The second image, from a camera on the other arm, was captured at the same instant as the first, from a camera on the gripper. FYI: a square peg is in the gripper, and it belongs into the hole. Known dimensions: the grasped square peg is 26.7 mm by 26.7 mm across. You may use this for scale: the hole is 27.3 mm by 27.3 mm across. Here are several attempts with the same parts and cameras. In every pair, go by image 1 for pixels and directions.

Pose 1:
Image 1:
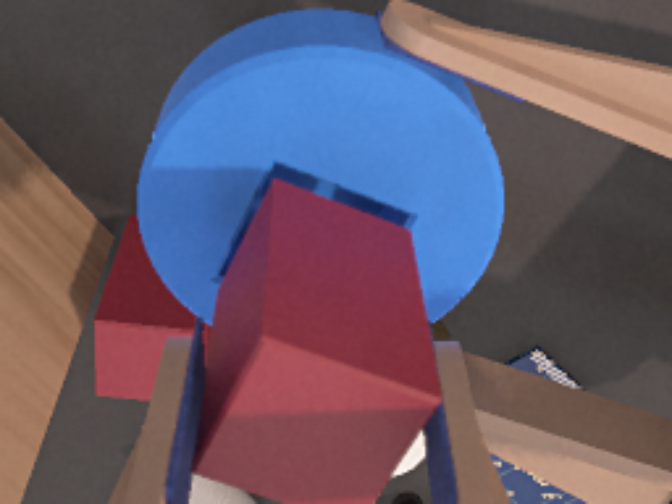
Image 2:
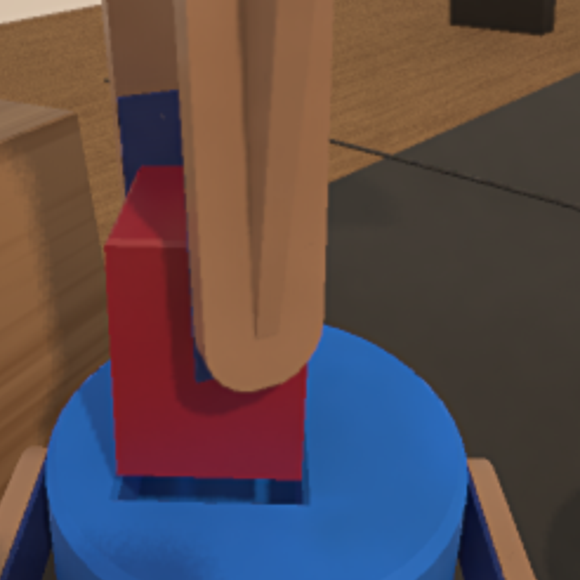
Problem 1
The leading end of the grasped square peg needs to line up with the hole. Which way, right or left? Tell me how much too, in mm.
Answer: 0.1 mm right
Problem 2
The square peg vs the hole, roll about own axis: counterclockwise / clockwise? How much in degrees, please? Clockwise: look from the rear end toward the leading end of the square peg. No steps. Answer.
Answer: 0 degrees
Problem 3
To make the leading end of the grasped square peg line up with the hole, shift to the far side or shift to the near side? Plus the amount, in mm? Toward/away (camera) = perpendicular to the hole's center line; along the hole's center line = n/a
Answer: 0.1 mm to the near side
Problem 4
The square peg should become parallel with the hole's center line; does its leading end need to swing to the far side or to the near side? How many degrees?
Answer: 0 degrees

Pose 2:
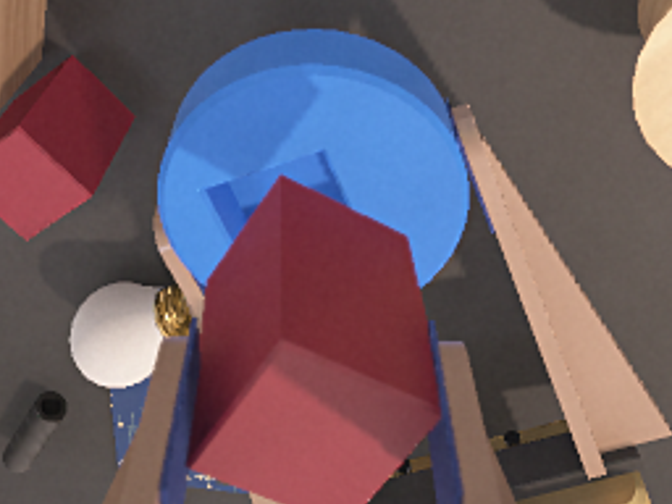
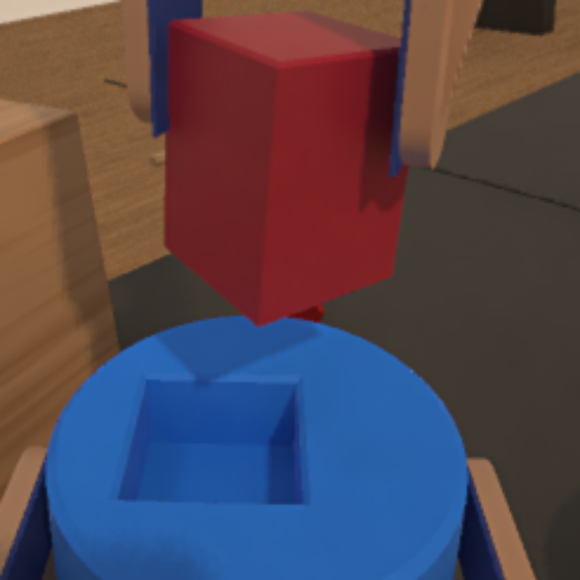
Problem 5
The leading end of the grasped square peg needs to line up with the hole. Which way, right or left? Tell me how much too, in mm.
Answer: 4.2 mm left
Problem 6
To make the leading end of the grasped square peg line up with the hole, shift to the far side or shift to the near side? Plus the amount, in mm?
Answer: 12.6 mm to the far side
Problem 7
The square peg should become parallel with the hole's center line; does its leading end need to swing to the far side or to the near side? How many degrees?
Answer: 0 degrees

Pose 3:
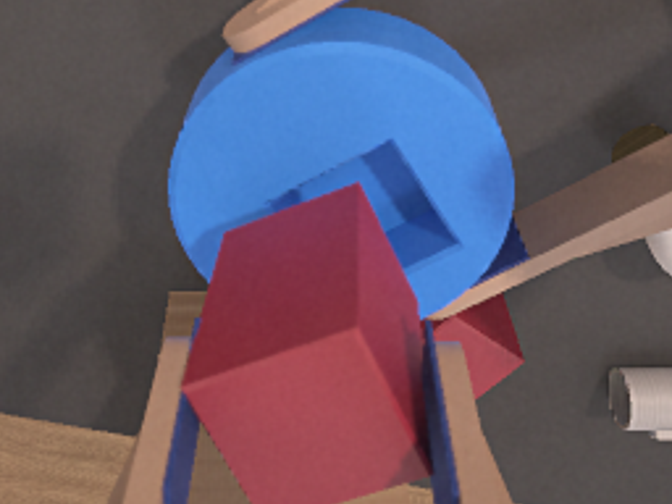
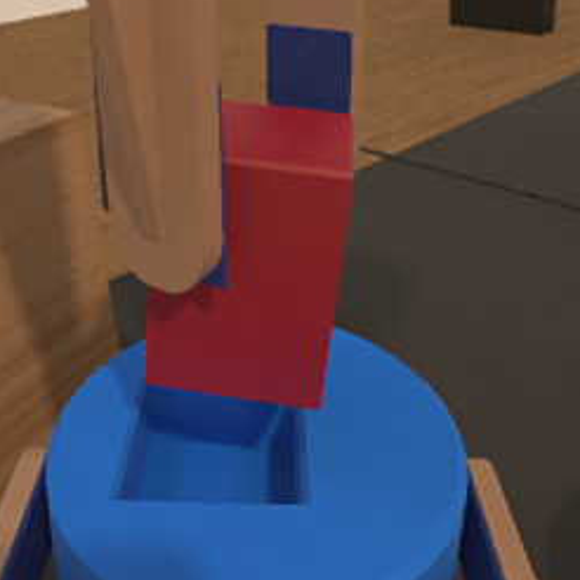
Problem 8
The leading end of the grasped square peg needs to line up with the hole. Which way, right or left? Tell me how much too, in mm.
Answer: 8.1 mm right
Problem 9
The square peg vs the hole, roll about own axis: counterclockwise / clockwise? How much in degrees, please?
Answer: 7 degrees clockwise
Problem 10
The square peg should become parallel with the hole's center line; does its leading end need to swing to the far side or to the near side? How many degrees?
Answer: 3 degrees to the near side
